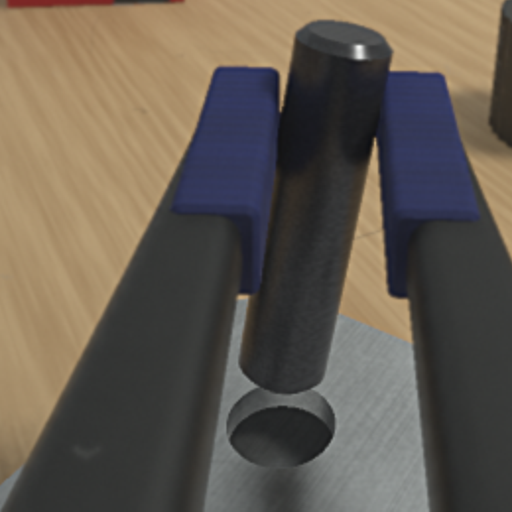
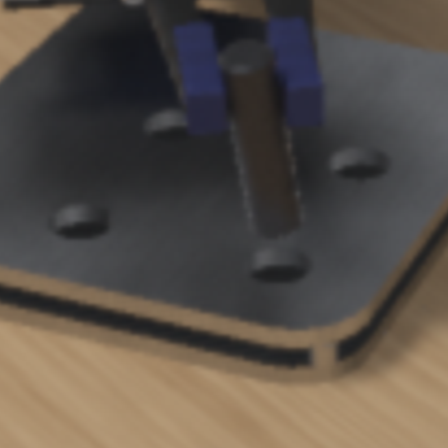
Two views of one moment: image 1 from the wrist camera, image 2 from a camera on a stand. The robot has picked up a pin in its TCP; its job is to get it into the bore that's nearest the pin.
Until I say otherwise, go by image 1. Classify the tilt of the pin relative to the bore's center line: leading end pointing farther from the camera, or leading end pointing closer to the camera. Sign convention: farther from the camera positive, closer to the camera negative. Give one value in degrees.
-6

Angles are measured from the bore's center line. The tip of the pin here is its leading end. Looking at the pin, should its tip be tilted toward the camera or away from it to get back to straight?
away

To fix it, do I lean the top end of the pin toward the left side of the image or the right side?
Left side

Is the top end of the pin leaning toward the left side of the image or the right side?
Right side

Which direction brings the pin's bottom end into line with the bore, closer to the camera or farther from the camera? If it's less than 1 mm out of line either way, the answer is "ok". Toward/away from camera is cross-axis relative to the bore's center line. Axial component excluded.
ok

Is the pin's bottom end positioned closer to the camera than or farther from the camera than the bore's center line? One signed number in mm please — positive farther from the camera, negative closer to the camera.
-0.5

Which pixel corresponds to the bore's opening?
(281, 423)

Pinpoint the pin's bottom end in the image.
(280, 370)

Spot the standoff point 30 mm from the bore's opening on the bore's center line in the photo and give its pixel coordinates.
(282, 203)

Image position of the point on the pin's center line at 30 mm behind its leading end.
(328, 124)

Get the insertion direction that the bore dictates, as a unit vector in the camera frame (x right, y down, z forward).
[-0.04, 0.92, 0.39]

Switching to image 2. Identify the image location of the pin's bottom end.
(278, 225)

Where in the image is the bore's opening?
(278, 265)

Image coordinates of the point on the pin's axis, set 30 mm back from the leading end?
(253, 97)

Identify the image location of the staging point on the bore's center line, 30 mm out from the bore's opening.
(276, 125)

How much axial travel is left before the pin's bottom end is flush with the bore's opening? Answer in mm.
8.3 mm

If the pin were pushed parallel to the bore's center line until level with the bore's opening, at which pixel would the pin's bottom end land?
(278, 263)

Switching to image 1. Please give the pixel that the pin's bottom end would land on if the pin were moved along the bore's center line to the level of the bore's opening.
(280, 426)

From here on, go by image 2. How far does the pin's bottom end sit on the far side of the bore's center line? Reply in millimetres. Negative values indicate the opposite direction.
+0.5
